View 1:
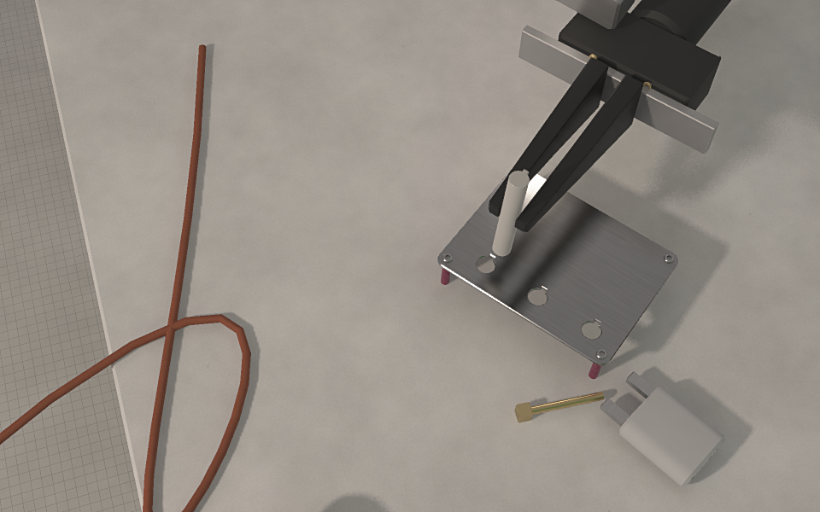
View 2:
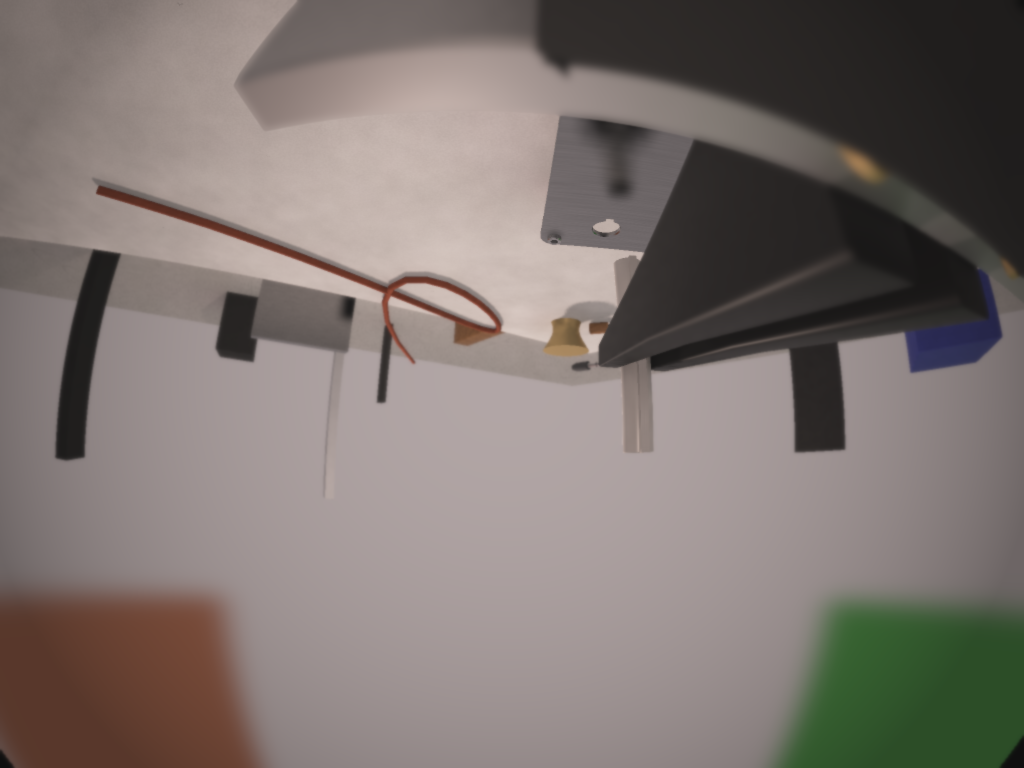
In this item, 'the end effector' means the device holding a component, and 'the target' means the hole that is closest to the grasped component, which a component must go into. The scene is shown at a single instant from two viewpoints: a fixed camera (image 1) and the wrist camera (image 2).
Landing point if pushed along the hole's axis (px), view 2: (623, 224)
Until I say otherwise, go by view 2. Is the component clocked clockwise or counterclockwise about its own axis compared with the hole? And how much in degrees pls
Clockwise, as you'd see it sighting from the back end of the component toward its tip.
0°
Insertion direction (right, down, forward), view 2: [0.04, -0.98, 0.18]
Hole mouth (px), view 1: (485, 264)
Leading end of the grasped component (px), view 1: (501, 248)
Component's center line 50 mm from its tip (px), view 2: (637, 405)
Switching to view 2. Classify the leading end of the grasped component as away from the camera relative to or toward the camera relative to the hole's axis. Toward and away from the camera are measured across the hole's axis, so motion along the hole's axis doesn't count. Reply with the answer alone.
Toward
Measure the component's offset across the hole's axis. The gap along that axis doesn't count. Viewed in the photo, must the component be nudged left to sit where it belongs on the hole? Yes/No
Yes
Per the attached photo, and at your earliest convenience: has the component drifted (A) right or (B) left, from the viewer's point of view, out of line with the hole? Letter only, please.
A
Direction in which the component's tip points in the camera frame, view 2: [0.01, -0.98, 0.18]
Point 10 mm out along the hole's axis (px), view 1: (487, 254)
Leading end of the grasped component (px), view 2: (627, 263)
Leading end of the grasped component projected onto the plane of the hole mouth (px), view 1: (498, 264)
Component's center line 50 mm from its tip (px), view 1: (514, 196)
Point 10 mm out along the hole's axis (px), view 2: (608, 252)
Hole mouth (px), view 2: (606, 229)
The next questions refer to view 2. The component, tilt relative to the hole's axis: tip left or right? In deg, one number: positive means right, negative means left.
-2
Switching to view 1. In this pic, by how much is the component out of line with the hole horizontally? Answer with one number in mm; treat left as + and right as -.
-6.9 mm
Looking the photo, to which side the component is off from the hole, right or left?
Right
